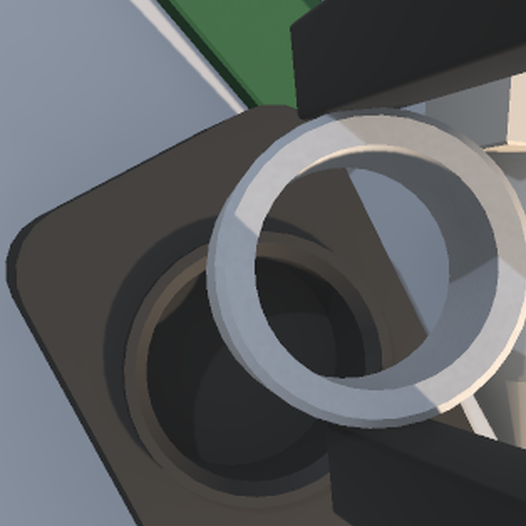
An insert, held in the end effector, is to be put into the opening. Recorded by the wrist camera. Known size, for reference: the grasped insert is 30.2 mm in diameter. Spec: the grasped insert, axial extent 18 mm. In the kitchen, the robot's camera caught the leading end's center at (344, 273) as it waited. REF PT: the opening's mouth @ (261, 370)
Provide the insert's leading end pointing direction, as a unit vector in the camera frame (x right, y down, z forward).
[-0.03, -0.02, 1.00]
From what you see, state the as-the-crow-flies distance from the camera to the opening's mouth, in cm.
16.9 cm
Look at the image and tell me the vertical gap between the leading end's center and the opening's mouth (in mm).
40
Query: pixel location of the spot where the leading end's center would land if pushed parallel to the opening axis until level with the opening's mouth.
(251, 267)
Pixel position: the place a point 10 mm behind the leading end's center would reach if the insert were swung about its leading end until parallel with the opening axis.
(377, 275)
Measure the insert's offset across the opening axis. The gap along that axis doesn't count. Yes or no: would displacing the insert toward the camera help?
No
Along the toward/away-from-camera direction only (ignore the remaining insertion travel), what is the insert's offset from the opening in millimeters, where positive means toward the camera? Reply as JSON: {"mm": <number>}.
{"mm": 5}
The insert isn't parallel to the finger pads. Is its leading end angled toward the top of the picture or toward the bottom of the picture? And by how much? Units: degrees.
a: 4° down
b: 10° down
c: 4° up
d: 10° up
a
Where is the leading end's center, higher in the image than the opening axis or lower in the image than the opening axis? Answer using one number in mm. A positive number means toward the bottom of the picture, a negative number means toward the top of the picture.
-14
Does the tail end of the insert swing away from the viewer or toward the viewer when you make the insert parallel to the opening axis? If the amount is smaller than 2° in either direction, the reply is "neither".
away
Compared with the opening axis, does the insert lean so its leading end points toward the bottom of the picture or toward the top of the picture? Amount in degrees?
0°
